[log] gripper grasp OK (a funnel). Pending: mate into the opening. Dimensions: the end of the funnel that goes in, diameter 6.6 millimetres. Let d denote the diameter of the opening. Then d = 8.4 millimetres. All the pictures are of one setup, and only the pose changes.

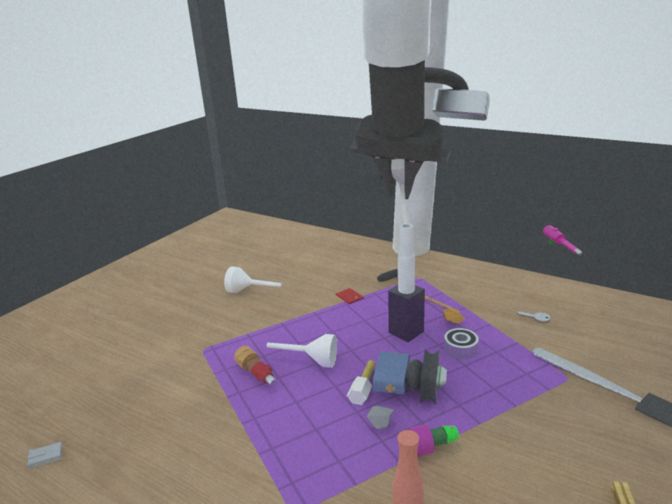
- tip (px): [406, 222]

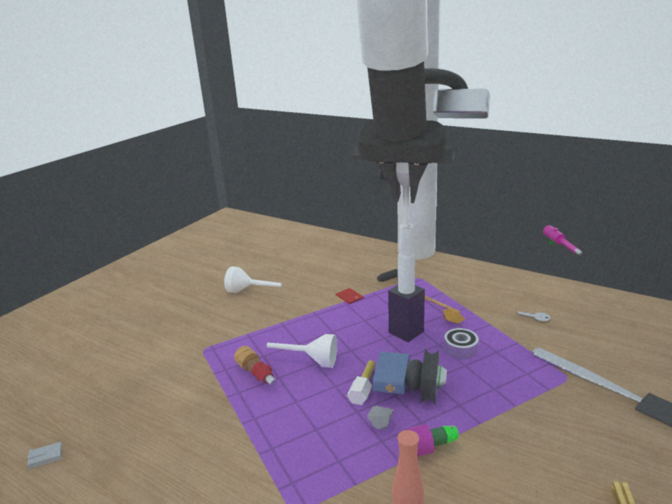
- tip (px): [405, 226]

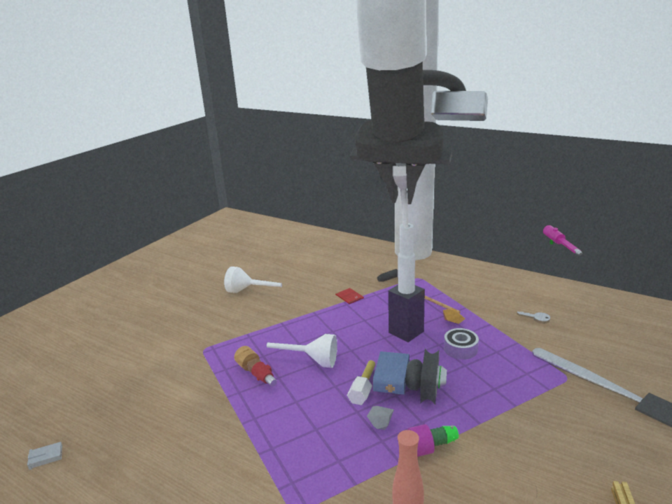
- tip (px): [405, 226]

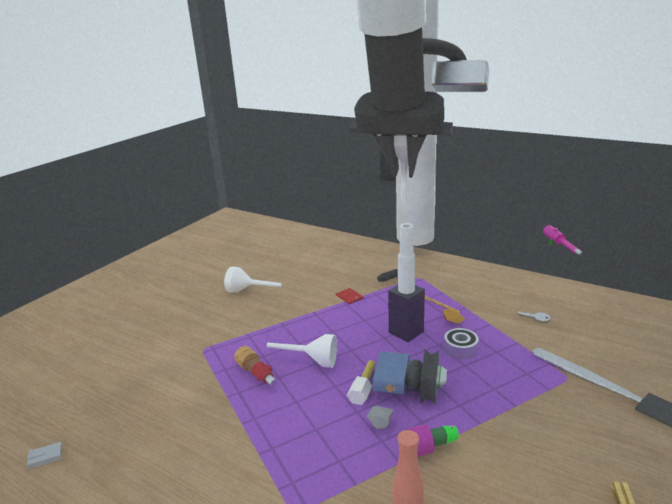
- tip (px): [404, 202]

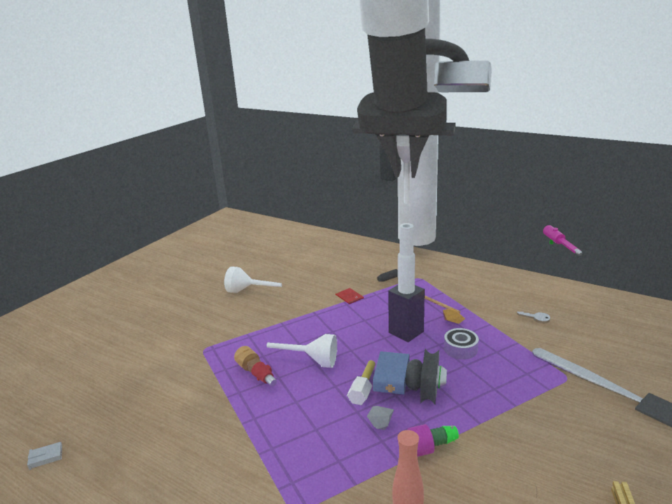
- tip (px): [406, 202]

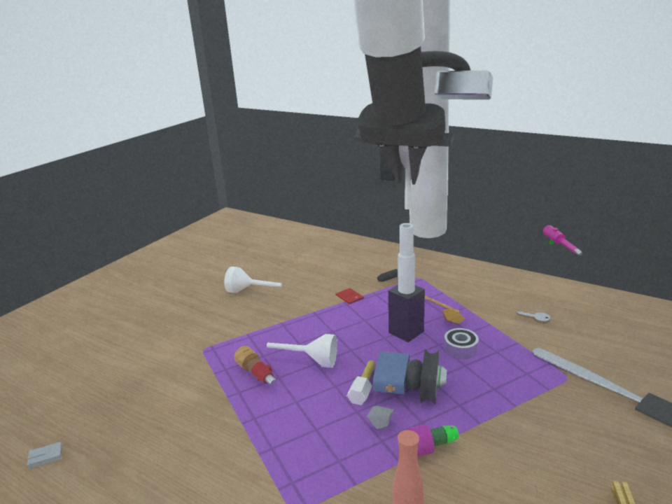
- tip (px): [407, 208]

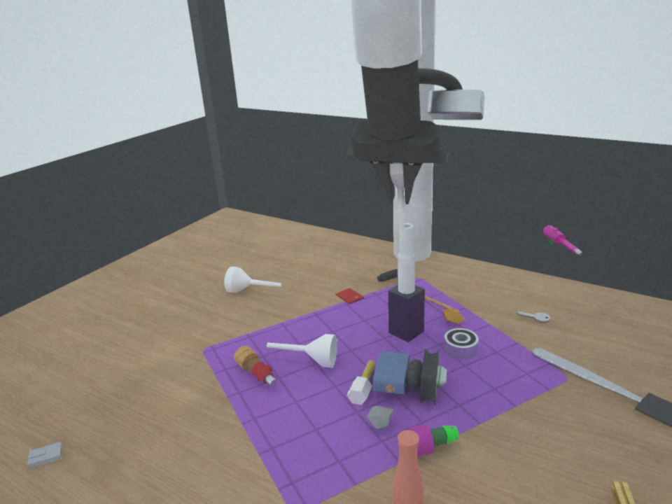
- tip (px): [402, 227]
